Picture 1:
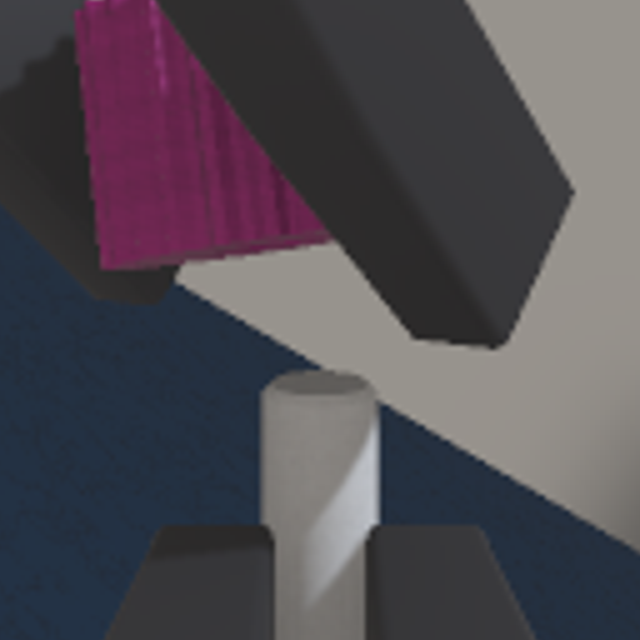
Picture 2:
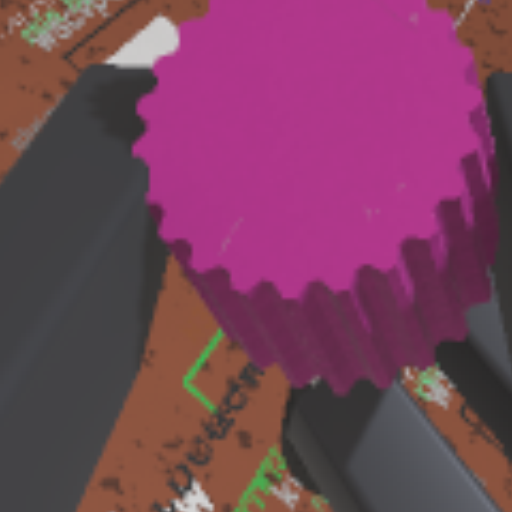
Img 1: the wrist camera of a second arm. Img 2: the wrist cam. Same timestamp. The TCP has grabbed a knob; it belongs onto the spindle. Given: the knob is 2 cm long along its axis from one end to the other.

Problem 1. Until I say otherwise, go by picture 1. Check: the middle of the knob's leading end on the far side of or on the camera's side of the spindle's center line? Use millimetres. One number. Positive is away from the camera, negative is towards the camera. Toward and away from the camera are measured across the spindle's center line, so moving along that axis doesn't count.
+1.4

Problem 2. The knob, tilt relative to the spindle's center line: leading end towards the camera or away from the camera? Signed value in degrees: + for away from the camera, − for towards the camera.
-12

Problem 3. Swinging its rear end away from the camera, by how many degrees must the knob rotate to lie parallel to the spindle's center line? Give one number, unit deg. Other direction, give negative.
-12
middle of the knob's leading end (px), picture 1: [273, 245]
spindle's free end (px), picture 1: [319, 382]
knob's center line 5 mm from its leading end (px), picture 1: [265, 179]
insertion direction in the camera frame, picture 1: [0.00, 1.00, -0.03]
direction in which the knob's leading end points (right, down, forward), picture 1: [0.14, 0.96, -0.23]
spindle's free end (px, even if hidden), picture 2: [381, 248]
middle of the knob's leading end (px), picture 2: [350, 222]
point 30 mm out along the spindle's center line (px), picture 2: [417, 108]
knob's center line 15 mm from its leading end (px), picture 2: [316, 140]
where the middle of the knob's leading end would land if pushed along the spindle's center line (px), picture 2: [341, 262]
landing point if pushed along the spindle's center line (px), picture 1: [273, 378]

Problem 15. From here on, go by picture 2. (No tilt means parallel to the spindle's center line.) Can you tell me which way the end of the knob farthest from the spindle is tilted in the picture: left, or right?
Left

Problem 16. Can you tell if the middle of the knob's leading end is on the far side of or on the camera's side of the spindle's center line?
camera's side

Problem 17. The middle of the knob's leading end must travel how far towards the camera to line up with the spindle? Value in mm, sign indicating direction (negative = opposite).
-2.1
